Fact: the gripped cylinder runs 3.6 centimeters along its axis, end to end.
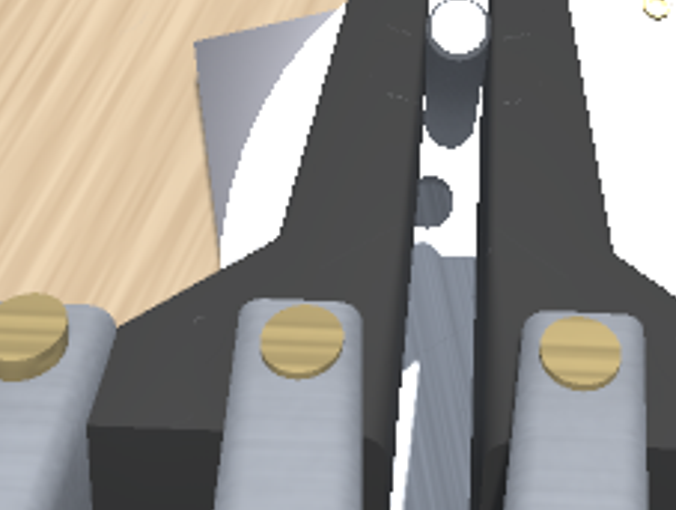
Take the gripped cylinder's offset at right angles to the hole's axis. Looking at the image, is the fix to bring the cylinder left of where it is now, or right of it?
The fix is to bring it left.
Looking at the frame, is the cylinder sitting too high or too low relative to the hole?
Too high
